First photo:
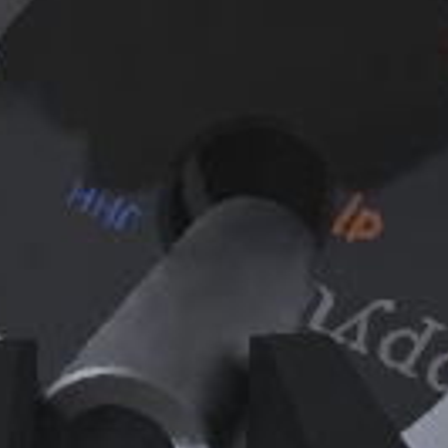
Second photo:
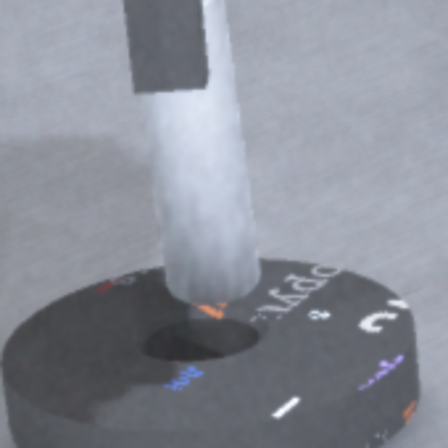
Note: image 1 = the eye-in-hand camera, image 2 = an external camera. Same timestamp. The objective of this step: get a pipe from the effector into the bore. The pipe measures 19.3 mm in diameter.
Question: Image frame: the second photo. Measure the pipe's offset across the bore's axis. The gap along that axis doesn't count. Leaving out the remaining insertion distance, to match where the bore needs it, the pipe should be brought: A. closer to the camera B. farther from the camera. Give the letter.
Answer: B
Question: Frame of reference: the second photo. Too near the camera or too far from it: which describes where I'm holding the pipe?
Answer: Too near the camera.
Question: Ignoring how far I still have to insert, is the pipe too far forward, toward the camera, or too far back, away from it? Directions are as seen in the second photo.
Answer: It's too far forward.
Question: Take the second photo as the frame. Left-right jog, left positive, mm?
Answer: 4.0 mm
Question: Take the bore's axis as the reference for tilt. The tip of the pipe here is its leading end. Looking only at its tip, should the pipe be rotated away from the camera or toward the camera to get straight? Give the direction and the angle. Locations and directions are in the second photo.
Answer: Toward the camera, 14°
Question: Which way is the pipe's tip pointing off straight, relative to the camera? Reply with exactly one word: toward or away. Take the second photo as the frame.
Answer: away
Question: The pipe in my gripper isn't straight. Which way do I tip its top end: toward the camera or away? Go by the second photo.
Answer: Away from the camera.
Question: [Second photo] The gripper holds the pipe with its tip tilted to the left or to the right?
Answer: The tip is tilted to the right.
